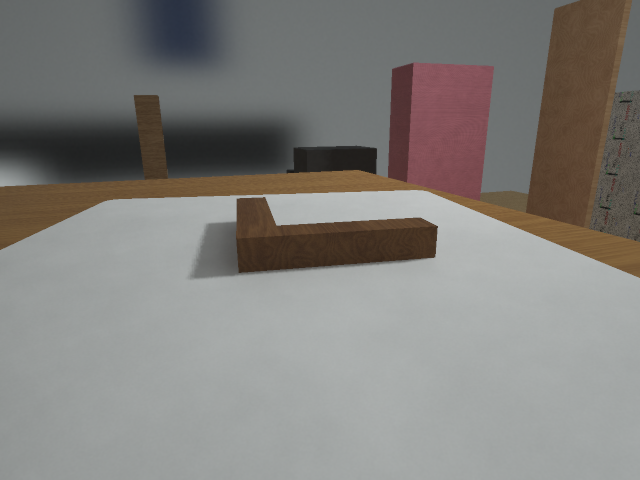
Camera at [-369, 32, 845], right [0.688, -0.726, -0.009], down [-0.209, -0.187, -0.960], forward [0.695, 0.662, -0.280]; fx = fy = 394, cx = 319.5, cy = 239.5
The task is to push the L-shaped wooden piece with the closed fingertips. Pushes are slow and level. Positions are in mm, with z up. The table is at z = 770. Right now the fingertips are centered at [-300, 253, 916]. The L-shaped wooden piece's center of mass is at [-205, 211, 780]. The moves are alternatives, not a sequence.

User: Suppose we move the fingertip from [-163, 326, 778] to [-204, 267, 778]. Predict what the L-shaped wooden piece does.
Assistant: It slides, and turns counterclockwise by about 10° (seen from above).

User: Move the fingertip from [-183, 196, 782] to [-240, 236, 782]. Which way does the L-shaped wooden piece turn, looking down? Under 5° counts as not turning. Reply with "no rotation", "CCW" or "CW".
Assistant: no rotation

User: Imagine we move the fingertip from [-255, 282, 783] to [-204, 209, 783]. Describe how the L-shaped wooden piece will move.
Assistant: It slides along with almost no turn.
